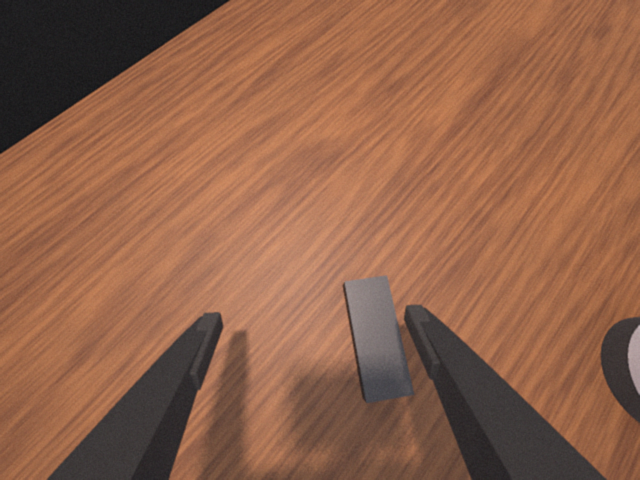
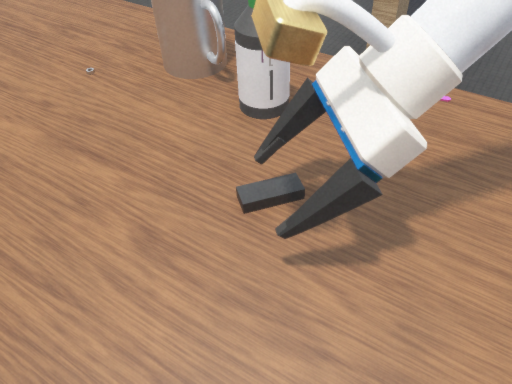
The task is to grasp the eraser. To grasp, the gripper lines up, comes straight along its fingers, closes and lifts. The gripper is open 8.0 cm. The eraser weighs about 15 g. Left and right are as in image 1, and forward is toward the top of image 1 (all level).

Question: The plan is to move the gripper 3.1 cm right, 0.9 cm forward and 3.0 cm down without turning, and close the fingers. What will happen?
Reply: It's held firmly, and lifts cleanly.

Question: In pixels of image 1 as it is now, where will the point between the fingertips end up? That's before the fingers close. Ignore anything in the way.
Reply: [370, 303]

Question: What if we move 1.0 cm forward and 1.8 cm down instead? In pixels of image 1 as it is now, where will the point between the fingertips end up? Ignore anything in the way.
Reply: [314, 298]

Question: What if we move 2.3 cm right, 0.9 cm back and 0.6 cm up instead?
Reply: [370, 337]

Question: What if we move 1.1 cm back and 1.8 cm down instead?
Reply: [314, 342]
